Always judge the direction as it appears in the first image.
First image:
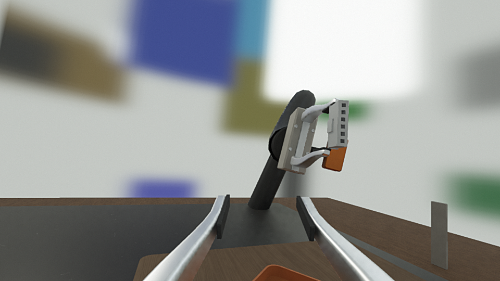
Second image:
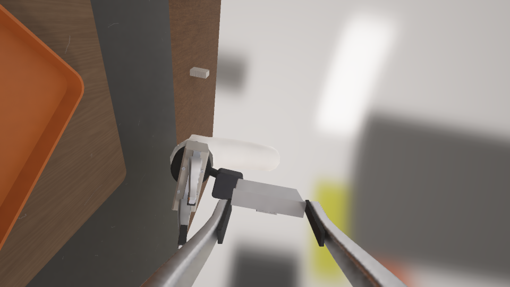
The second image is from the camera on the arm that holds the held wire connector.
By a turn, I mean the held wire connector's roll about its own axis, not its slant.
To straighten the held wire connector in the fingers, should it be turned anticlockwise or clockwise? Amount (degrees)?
10 deg clockwise

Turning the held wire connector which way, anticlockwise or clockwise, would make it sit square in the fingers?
clockwise
